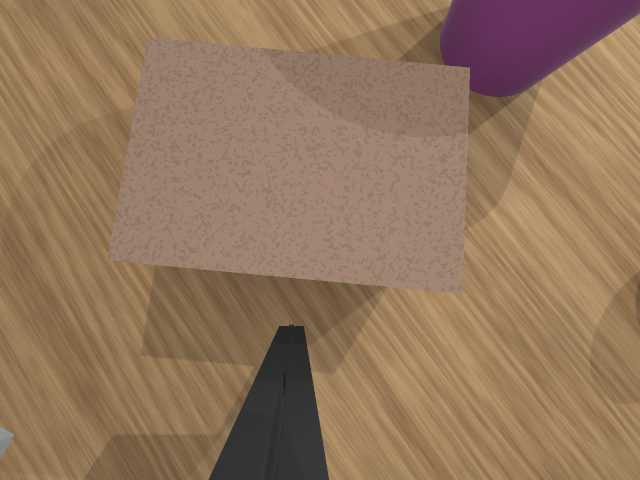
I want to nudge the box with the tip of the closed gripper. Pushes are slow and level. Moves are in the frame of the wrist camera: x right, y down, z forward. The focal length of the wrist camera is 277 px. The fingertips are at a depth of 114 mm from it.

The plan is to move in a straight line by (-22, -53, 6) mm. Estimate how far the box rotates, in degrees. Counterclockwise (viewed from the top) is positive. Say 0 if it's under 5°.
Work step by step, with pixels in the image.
The push goes from (292, 339) to (242, 212).
In the image, it goes mostly up.
The center of mass is at (303, 195). Projected to the push's height, it's at (305, 206).
The push's line passes left of the center of mass.
Pushing up, left of the center of mass, turns it clockwise.
Answer: -33

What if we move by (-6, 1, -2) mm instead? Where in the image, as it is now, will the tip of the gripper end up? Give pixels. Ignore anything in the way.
(277, 342)

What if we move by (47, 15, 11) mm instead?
(398, 365)
